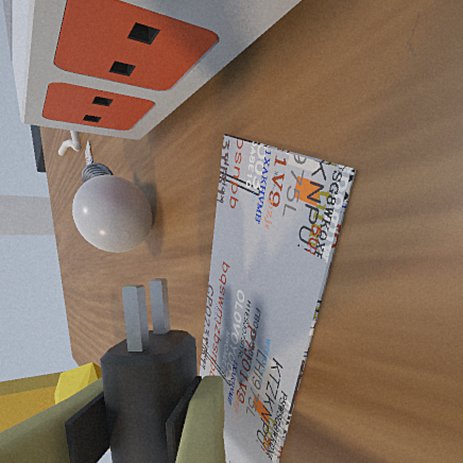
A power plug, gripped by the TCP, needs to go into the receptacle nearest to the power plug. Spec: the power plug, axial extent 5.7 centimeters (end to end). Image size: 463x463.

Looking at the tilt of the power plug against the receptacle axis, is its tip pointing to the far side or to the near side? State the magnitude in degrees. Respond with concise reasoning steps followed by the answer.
If it were straight, the power plug would be seen about 95° from end-on
It's seen about 95° from end-on
Its back end leans 95 - 95 = 0°
=> 0 degrees

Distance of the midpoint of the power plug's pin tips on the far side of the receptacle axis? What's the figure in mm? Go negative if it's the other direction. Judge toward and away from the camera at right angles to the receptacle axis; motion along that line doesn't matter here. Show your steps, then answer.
Tip at (146, 281), receptacle at (131, 53)
Gap along the axis ≈ 61.0 mm
Pushed straight in, it lands at (127, 51)
Its miss has a component of 1.1 px to the near side
Scale that way ≈ 1.81 px/mm
Offset = 1.1 / 1.81 = 0.6 mm
=> -0.6

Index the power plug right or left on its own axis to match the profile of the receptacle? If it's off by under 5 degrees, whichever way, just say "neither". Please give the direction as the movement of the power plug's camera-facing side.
right

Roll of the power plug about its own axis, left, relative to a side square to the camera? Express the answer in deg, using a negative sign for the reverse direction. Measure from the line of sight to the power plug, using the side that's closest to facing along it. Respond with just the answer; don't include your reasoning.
19
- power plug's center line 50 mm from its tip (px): (159, 432)
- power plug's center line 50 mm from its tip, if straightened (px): (159, 432)
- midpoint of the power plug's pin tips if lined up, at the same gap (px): (150, 281)
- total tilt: 0 degrees
